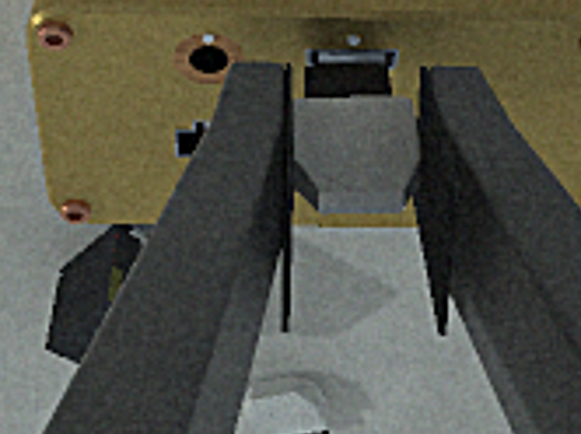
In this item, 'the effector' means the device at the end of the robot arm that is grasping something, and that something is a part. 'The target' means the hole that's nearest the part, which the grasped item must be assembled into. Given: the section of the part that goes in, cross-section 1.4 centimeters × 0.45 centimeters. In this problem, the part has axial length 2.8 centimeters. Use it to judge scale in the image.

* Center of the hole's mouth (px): (351, 61)
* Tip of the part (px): (345, 74)
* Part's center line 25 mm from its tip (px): (359, 189)
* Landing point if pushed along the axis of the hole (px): (344, 60)
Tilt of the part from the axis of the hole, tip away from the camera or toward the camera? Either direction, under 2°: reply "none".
Away
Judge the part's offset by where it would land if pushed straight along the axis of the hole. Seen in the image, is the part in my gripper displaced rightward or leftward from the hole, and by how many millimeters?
Leftward, 1.3 mm
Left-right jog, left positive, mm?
-1.3 mm
